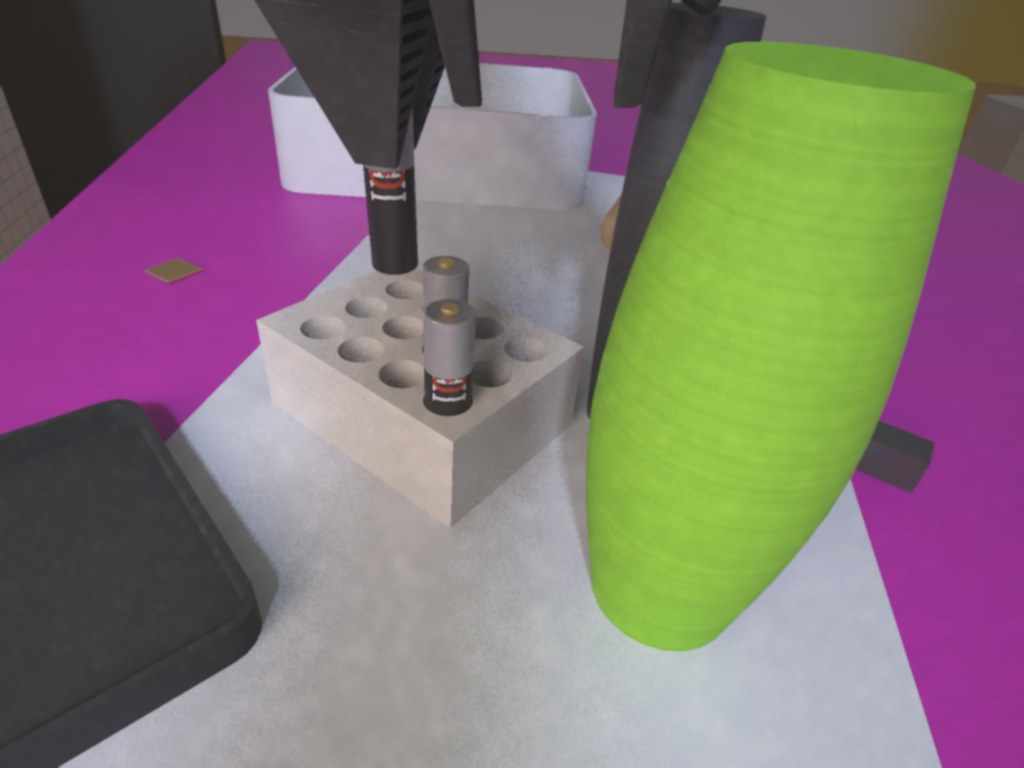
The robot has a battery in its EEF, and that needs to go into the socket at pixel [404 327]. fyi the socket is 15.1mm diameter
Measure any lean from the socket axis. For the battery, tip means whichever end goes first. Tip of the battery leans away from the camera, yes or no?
Yes
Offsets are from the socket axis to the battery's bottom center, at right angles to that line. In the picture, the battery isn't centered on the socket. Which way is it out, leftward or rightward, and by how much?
Leftward, 2 mm
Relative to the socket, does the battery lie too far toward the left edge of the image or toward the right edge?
It lies too far toward the left edge.
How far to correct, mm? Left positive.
-2 mm
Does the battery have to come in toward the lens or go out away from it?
out
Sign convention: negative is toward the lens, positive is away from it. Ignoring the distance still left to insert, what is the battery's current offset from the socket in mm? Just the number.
-10
